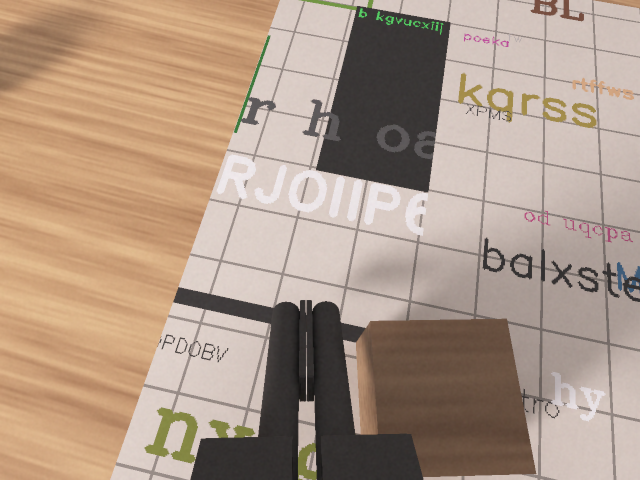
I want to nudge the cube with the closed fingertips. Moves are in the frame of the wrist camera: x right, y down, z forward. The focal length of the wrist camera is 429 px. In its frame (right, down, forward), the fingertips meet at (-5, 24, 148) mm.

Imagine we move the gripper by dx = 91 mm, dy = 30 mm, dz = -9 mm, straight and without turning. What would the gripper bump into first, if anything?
The cube

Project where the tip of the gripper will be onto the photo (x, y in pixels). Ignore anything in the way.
(586, 407)

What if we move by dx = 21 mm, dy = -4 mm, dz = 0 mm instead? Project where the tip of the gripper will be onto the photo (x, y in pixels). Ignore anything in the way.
(367, 299)
